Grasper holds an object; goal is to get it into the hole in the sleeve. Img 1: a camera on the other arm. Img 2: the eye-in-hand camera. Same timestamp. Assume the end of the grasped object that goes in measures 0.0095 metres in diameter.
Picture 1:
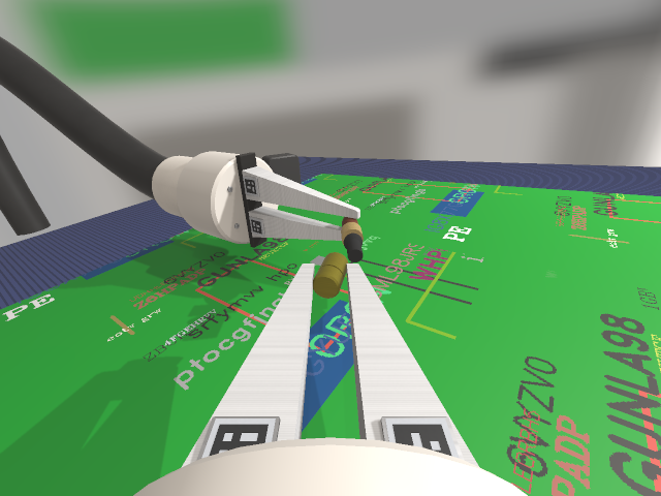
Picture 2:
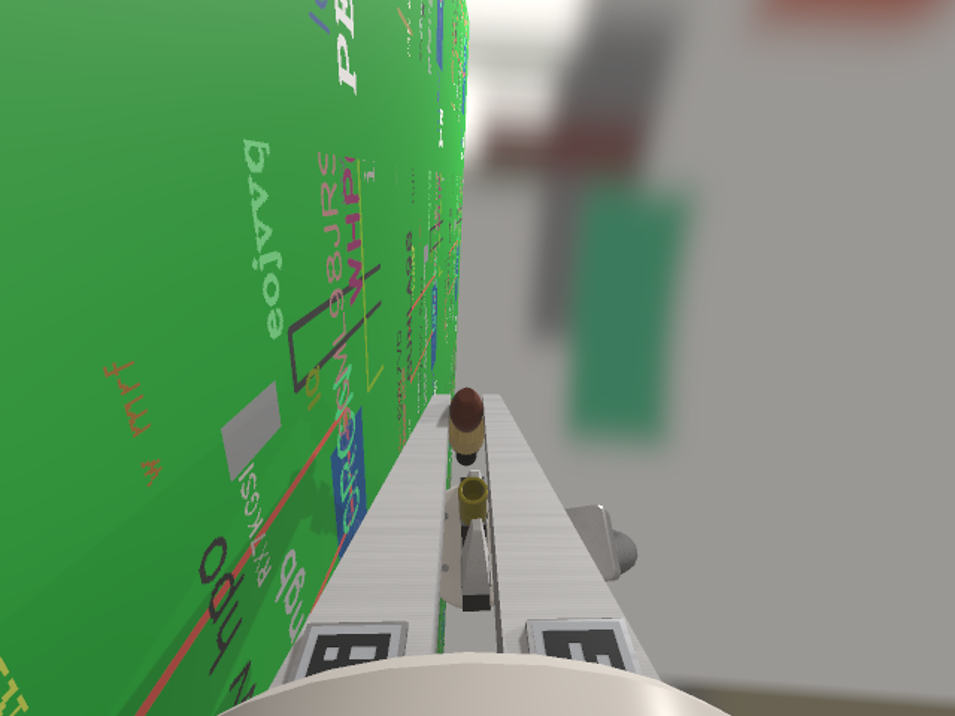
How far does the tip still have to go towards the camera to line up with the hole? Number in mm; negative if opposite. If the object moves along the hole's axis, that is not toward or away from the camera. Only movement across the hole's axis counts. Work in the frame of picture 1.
0.0

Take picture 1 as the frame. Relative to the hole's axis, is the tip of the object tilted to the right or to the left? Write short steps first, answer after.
Tip at [355, 256]
50 mm back along its center line: [349, 223]
If it were straight, that would be at [366, 225]
The difference has a component of 15.6 px to the left
At about 1.34 px/mm, that's 15.6 / 1.34 = 11.6 mm
Its rear end leans asin(11.6 / 50) = 13° that way, so its tip points to the right
Answer: Right
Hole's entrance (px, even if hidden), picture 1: [336, 263]
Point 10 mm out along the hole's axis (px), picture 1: [339, 255]
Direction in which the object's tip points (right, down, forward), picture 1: [0.01, 0.46, -0.89]
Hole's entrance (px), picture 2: [472, 489]
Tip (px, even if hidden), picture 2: [466, 456]
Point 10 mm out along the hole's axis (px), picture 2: [472, 478]
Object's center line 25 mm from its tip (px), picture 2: [466, 436]
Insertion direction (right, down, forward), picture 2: [0.00, 0.71, 0.70]
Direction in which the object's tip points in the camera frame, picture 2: [-0.02, 0.52, 0.85]
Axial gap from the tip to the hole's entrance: 15.7 mm
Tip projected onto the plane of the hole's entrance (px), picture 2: [466, 473]
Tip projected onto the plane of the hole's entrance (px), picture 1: [350, 269]

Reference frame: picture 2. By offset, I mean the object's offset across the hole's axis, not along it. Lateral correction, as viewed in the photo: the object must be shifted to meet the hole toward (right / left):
Right

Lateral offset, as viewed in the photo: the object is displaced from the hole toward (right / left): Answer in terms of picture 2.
Left
